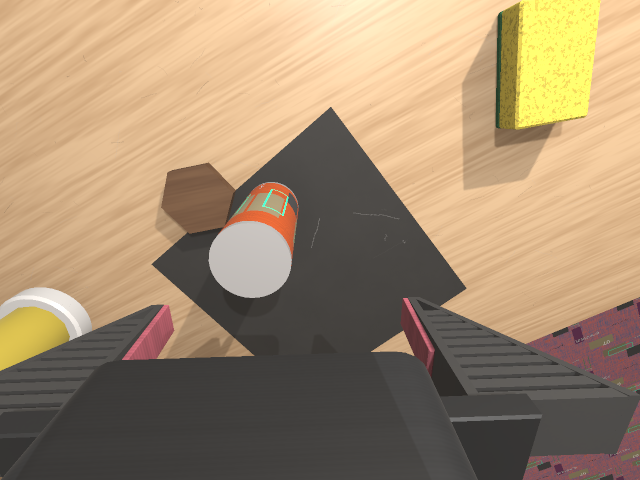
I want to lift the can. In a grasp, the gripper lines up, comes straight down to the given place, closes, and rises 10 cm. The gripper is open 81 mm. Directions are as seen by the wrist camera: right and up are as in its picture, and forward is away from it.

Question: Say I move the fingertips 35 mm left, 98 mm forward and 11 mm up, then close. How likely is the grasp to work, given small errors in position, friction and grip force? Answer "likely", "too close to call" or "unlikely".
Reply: too close to call
